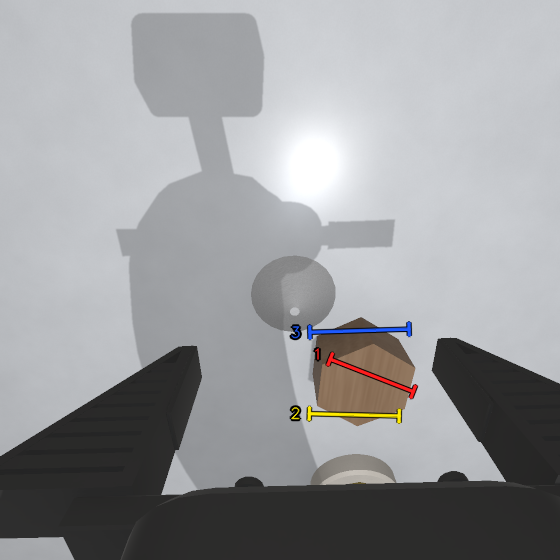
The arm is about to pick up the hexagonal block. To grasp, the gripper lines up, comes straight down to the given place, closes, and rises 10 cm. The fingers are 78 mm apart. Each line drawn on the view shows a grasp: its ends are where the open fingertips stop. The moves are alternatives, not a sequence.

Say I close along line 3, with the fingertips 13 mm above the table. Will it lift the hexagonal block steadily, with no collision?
No

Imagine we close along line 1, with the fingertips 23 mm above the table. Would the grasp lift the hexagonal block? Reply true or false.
false
